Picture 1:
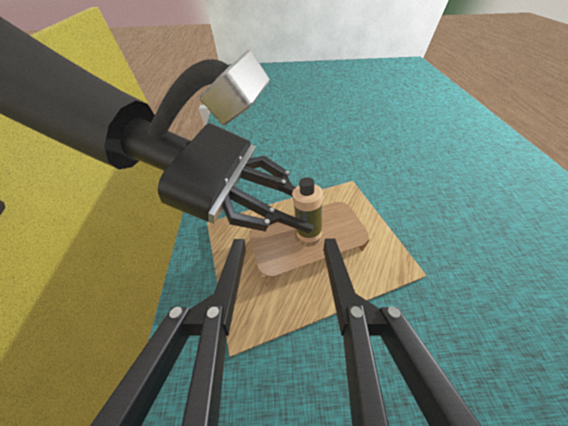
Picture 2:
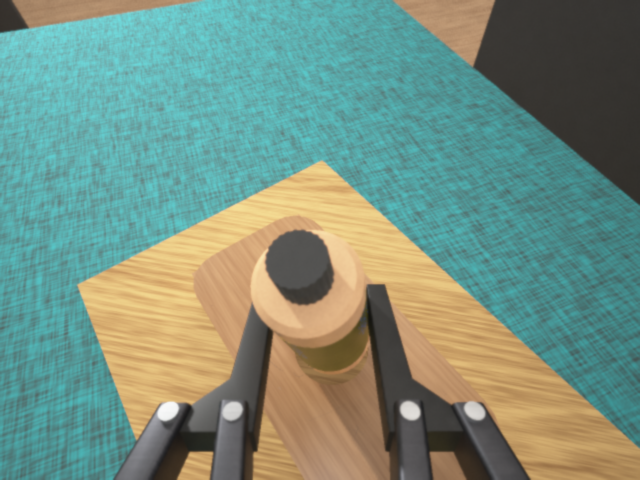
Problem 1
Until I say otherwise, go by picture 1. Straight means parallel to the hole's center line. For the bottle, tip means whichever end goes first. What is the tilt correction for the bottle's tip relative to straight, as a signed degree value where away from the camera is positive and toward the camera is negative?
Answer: +8°

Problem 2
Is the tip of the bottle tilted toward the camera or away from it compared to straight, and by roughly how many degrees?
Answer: Toward the camera, 8°

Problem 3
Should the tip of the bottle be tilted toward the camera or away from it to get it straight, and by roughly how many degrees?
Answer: Away from the camera, 8°

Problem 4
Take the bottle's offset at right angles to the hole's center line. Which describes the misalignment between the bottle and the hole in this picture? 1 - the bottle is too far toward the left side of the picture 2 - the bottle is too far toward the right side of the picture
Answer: 2

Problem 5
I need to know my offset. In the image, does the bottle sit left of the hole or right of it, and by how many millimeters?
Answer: Right of it, 1.9 mm

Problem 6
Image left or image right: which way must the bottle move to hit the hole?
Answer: Image left

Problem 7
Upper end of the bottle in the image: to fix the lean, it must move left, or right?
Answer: right

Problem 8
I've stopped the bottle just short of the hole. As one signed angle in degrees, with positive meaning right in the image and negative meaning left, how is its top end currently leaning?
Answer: -7°

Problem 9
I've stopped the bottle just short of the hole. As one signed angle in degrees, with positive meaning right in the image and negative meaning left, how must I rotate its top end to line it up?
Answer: 7°
